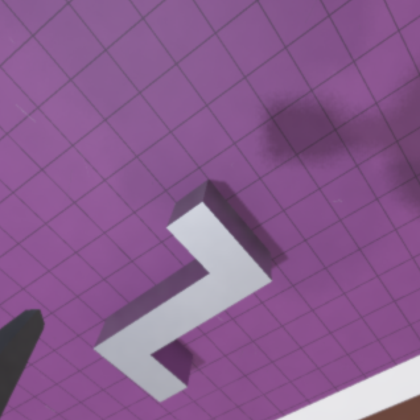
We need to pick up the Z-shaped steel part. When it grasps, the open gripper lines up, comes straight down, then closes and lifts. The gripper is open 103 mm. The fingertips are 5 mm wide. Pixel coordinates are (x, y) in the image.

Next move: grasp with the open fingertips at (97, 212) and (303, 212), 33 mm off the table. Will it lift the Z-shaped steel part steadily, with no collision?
No
